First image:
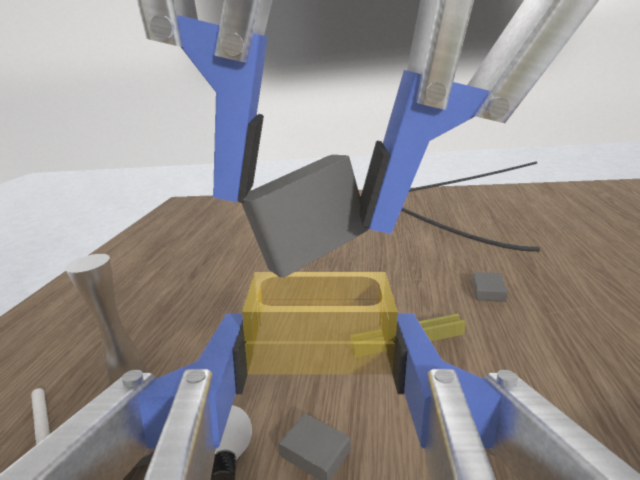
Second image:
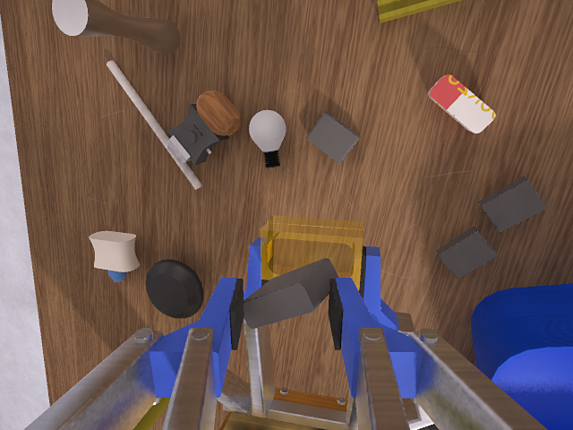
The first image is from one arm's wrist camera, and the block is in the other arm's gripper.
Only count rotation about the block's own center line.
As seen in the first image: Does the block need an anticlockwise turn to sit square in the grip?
no
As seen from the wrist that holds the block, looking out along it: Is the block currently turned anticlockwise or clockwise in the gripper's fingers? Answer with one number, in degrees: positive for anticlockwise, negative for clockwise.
32
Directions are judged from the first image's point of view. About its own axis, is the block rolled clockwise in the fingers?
no
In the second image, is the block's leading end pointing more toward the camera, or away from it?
away
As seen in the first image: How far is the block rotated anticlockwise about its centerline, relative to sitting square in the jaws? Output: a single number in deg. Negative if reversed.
32
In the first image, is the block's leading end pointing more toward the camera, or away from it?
away
